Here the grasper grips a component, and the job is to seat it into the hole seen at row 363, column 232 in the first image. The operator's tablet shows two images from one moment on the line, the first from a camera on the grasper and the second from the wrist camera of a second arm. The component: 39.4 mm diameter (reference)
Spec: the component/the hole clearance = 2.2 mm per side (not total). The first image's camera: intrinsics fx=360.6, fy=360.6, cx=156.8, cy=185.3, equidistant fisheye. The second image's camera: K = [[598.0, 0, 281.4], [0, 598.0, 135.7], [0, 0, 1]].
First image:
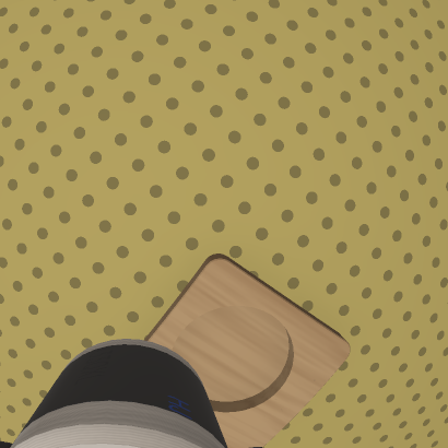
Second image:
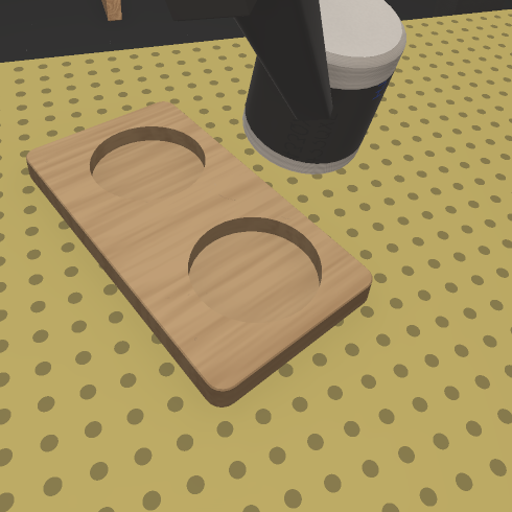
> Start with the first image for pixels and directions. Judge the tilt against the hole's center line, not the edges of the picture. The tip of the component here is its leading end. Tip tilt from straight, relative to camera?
9° away from the camera.
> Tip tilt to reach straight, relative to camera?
9° toward the camera.
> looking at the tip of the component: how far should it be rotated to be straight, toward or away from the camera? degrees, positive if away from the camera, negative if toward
-9°
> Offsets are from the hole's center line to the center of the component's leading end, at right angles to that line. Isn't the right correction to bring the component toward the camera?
No
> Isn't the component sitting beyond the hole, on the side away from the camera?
No
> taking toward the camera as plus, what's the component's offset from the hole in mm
+5 mm
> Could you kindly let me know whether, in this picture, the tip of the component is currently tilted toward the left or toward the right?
The tip is tilted toward the left.
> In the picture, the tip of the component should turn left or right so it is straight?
right
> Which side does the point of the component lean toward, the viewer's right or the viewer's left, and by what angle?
The viewer's left, 7°
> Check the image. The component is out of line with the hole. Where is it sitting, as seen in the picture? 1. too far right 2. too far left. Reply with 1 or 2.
2
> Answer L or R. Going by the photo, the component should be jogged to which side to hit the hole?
R
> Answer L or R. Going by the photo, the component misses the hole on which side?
L
